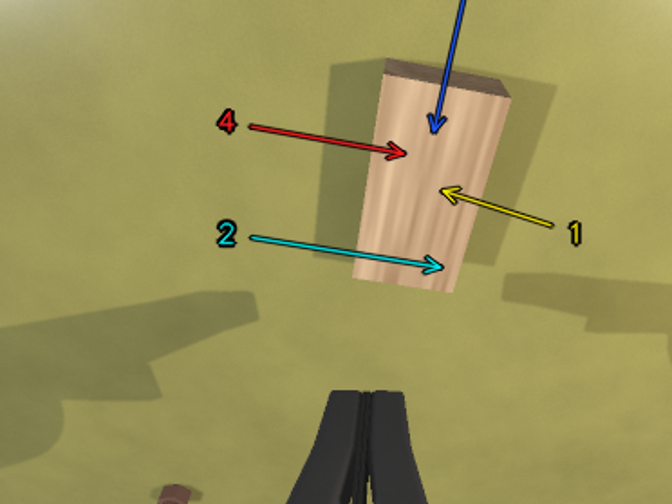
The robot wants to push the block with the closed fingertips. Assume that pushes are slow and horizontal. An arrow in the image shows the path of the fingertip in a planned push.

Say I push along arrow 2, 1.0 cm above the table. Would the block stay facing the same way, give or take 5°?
No.
